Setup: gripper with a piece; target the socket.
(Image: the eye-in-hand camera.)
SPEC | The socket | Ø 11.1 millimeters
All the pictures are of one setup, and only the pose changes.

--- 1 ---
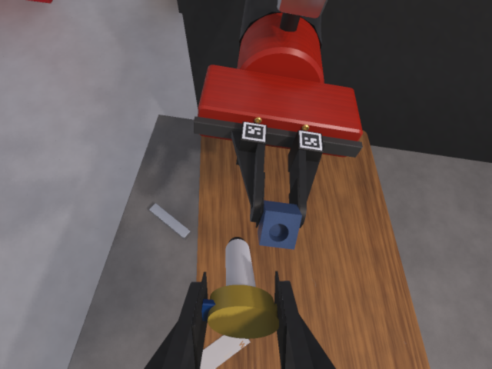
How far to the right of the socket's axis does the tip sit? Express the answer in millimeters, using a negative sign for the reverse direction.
-23.9
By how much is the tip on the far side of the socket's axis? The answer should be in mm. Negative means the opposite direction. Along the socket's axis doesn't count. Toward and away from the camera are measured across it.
2.8
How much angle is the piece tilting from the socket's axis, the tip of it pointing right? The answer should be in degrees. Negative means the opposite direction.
-3
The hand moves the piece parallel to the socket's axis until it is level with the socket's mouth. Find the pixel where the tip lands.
(236, 243)

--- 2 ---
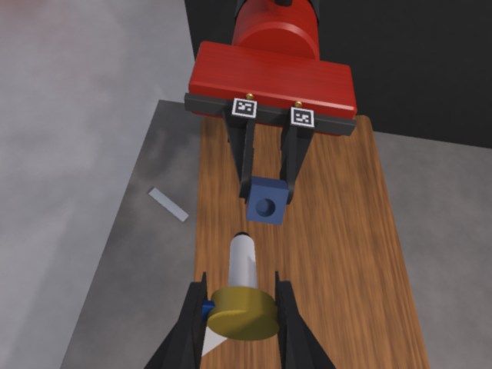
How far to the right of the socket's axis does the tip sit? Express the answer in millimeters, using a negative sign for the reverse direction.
-14.0
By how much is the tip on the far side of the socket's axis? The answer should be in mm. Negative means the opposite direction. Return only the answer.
15.8
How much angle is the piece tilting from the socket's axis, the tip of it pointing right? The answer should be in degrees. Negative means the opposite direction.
-1
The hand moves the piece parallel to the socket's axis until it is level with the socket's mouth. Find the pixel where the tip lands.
(242, 235)

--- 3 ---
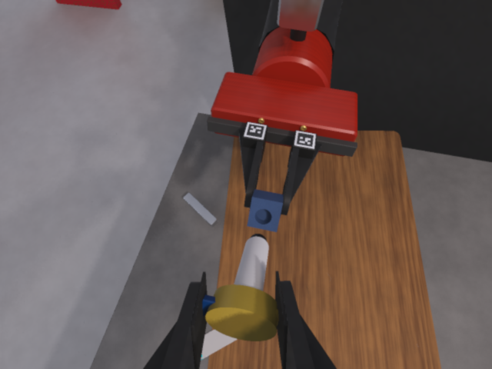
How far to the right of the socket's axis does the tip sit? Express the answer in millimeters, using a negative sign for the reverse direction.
0.0
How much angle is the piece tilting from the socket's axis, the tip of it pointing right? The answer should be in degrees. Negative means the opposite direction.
0
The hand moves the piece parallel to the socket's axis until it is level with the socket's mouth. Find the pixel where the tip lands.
(263, 216)

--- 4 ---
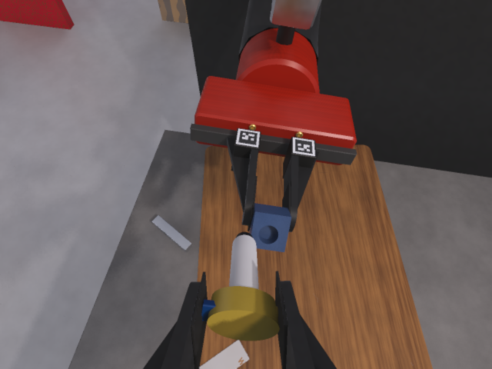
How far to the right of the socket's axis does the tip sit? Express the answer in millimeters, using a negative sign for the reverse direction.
-13.5
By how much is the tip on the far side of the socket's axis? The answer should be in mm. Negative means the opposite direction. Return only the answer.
0.9
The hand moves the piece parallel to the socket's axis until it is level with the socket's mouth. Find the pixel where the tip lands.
(244, 238)
